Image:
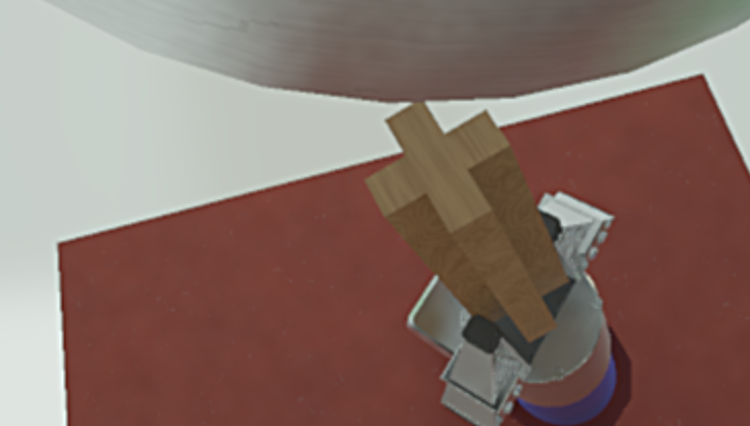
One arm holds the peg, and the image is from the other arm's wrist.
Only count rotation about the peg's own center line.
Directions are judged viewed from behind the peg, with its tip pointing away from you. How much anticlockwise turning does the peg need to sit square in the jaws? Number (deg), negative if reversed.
-31
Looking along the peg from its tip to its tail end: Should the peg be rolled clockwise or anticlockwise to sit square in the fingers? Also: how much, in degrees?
Anticlockwise, 31 degrees
